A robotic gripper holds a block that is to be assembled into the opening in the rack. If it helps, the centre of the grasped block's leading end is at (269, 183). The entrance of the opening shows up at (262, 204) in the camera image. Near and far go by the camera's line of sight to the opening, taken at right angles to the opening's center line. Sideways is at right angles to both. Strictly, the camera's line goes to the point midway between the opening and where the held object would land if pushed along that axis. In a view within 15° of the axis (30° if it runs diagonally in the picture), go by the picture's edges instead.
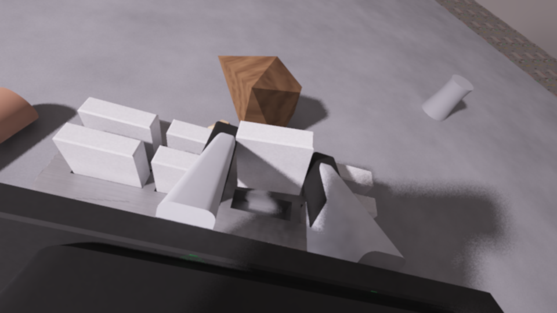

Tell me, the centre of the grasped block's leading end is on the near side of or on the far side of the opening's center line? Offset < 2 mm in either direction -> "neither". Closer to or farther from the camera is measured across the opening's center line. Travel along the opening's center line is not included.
far side
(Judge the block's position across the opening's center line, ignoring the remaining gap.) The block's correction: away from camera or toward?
Toward the camera.
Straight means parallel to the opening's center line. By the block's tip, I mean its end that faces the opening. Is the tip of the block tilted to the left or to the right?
The tip is tilted to the right.
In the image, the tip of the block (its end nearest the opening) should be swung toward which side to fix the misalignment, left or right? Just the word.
left
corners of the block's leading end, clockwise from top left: (242, 172), (298, 181), (297, 194), (239, 186)
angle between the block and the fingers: 71 degrees
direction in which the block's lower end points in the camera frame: [-0.12, 0.63, 0.77]
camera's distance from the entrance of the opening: 12.3 cm
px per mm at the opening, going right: 2.2
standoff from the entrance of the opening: 12 mm
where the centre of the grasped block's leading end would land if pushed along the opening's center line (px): (263, 196)
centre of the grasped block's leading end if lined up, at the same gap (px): (268, 192)
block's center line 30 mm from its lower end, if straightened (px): (290, 140)
